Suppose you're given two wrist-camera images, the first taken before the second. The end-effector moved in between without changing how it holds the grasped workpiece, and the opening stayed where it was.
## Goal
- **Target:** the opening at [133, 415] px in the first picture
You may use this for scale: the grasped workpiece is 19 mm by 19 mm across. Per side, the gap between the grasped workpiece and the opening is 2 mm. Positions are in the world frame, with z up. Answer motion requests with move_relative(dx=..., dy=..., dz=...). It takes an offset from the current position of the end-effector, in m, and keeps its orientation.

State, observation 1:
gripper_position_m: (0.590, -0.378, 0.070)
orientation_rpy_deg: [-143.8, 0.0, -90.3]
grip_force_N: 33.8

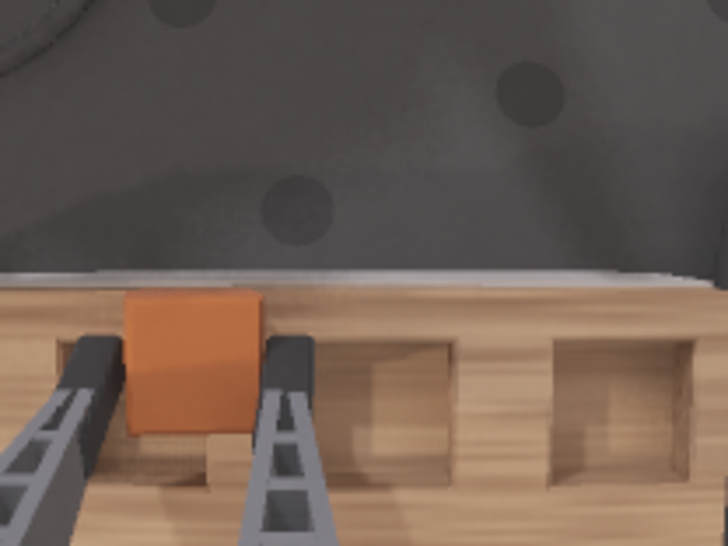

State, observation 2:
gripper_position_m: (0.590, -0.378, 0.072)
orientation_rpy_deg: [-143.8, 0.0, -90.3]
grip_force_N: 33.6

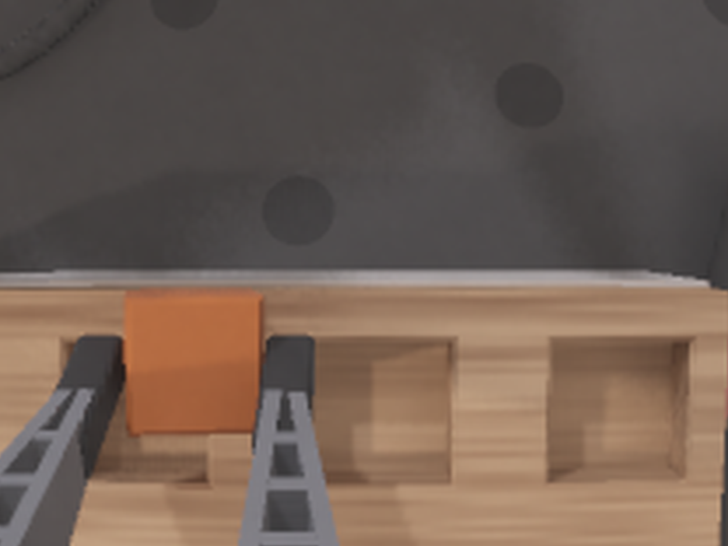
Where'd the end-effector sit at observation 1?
(0.590, -0.378, 0.070)
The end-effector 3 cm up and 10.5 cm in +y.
move_relative(dx=0.000, dy=0.105, dz=0.030)
